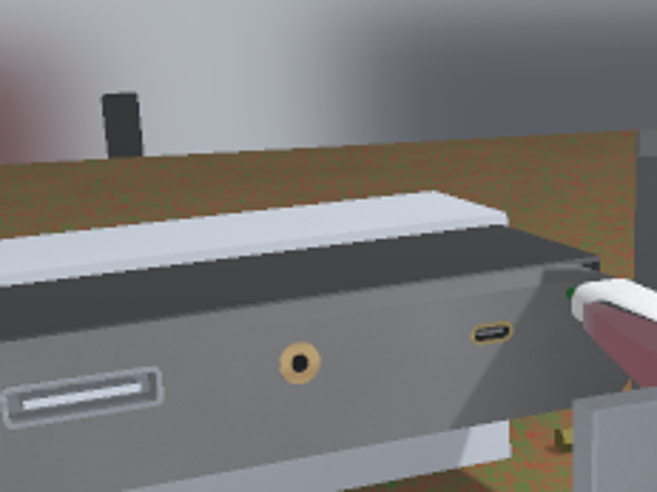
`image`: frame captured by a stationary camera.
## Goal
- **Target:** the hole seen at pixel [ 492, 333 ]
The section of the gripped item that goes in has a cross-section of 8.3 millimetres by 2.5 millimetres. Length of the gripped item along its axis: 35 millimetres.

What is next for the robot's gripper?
Swing the gripped item's rear end 2° up in the image, pivoting on its leading end. Move the gripped item 15.2 mm down in the image and 6.7 mm away from the camera. Then slide it straight in.
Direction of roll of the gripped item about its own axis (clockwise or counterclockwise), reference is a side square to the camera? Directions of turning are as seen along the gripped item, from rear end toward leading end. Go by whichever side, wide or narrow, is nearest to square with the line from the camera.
counterclockwise
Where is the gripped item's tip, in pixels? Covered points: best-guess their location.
(583, 290)
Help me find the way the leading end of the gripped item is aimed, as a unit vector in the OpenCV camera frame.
[-0.39, -0.36, 0.85]
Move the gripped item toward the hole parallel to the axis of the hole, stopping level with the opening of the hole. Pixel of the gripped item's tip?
(494, 258)
